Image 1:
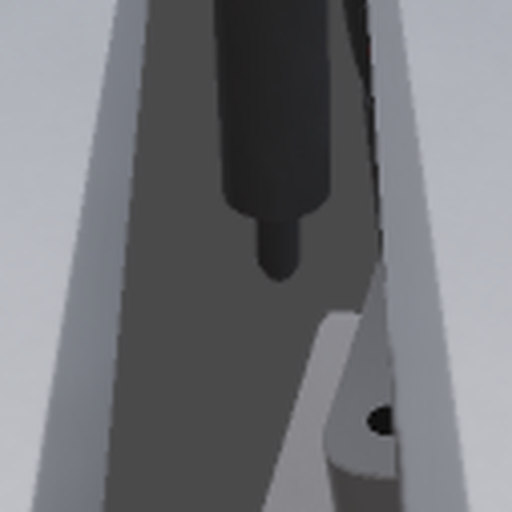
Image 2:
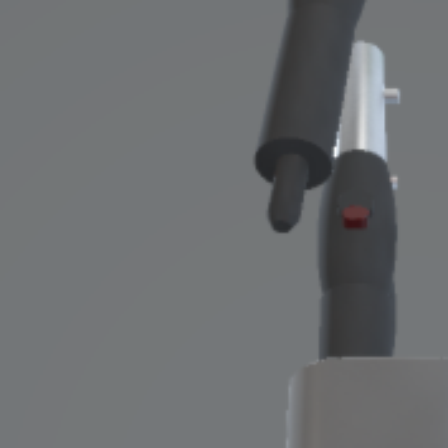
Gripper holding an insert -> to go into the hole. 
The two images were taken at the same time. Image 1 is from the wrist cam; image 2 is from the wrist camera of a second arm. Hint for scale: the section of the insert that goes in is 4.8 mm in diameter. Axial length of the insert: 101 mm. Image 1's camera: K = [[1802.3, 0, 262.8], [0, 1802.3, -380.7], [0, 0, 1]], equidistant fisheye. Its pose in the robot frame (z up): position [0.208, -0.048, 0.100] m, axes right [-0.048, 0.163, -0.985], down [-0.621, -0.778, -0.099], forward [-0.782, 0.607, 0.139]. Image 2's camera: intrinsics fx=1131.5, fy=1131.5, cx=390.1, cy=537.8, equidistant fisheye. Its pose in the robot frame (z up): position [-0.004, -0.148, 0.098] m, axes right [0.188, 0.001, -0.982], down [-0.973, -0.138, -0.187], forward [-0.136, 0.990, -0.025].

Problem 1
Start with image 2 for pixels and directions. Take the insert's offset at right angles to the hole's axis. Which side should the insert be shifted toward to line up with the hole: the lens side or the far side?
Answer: the far side

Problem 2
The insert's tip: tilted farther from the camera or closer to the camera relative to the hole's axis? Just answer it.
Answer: Closer

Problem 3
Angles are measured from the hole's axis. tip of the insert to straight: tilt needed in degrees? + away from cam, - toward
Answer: +2°
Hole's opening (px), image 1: (388, 420)
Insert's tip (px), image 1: (279, 273)
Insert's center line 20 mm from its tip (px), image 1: (274, 128)
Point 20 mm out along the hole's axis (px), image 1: (373, 299)
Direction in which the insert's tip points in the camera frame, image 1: [0.03, 0.94, 0.33]
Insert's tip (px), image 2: (281, 226)
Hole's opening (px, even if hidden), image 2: (347, 391)
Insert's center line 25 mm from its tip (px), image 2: (304, 104)
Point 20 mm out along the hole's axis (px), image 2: (349, 267)
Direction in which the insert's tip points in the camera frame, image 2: [-0.09, 0.91, -0.41]
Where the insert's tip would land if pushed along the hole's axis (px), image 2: (272, 382)
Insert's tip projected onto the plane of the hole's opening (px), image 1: (304, 428)

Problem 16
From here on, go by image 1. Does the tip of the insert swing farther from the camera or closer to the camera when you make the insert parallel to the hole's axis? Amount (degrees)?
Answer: 1 degree farther

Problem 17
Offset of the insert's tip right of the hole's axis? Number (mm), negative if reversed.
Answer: -10

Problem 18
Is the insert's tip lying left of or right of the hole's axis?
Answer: Left
